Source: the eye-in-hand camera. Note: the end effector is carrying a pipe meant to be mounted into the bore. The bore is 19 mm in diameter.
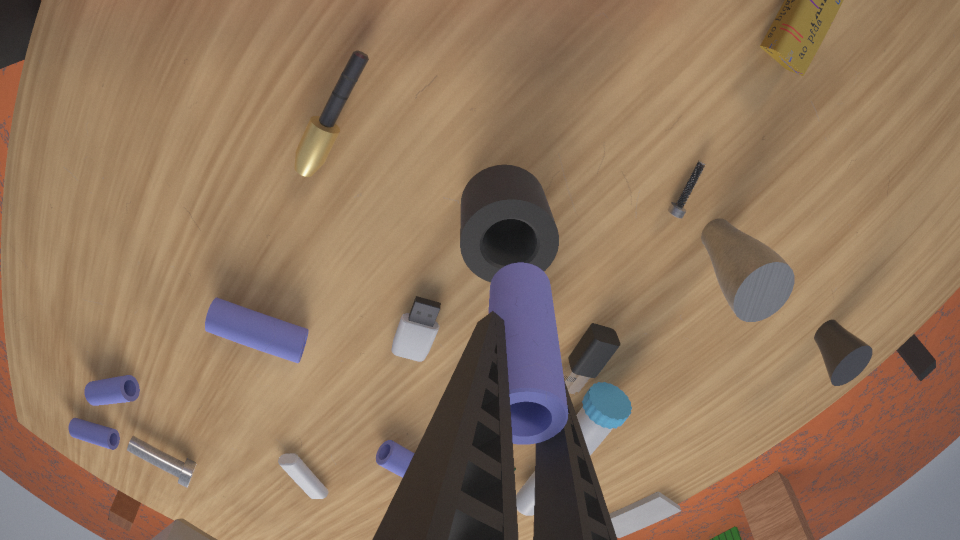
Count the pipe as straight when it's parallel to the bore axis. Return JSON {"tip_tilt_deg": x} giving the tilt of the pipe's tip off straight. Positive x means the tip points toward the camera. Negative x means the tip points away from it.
{"tip_tilt_deg": -5}
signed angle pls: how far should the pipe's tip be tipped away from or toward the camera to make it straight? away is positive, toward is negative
-5°
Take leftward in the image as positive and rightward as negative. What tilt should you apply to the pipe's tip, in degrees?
4°
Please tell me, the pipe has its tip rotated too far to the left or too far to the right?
Too far to the right.
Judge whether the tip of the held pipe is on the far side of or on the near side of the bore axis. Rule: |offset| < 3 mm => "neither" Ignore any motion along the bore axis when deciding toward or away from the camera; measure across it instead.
neither
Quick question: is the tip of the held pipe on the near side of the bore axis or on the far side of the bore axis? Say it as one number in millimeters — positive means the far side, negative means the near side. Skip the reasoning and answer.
-0.7
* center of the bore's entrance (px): (510, 244)
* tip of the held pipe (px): (520, 289)
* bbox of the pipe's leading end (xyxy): [490, 262, 550, 313]
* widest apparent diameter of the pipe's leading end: 61 px
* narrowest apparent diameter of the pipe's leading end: 51 px
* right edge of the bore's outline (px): (537, 240)
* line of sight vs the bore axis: 31°
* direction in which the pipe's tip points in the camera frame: [0.05, -0.50, 0.86]
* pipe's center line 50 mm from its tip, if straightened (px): (542, 427)
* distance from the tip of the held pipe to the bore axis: 1.1 mm
